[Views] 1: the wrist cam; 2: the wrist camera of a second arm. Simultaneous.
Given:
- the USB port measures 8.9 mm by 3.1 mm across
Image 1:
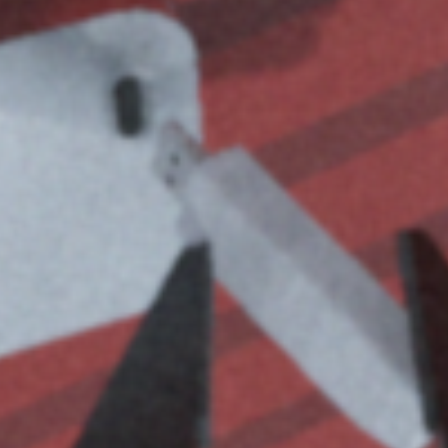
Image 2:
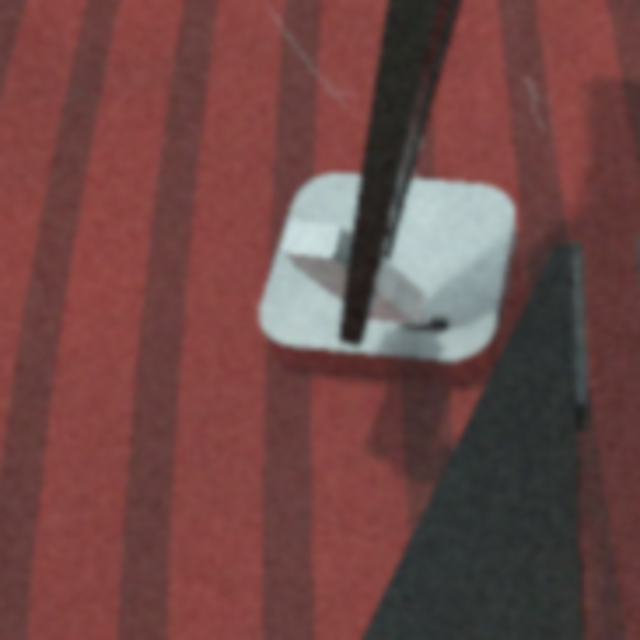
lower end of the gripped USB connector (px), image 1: (161, 144)
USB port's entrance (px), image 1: (129, 107)
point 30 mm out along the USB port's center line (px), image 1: (227, 307)
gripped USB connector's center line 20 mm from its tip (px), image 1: (288, 274)
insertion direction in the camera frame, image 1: [-0.40, -0.69, 0.61]
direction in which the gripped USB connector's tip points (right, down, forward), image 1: [-0.68, -0.68, 0.29]
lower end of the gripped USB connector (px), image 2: (409, 316)
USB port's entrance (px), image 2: (426, 323)
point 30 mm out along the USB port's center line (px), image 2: (410, 216)
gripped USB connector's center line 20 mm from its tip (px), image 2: (365, 281)
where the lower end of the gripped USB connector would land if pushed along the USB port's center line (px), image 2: (412, 331)
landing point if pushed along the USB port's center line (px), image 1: (148, 118)
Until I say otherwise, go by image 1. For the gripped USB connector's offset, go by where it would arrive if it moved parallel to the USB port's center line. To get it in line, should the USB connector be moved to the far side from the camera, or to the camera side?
To the camera side, 2.7 mm.
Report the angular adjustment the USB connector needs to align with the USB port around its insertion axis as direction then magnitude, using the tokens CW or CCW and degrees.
CCW 8
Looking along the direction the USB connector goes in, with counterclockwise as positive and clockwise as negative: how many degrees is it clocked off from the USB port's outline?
-8°
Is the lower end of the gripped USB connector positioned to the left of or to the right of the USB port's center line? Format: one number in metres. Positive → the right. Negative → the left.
0.0013
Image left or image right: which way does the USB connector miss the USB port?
Image right
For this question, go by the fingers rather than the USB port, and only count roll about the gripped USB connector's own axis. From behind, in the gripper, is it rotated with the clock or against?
with
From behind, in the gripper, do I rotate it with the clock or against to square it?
against
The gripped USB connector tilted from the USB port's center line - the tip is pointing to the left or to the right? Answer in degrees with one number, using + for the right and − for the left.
-16
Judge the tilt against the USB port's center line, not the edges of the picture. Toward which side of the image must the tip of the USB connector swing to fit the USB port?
Right
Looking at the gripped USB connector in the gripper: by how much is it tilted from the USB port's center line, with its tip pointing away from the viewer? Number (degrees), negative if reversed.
-19
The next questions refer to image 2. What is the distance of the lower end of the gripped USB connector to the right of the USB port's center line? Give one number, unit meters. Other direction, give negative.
-0.0028
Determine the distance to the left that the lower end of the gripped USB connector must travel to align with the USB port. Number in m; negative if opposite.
-0.0028
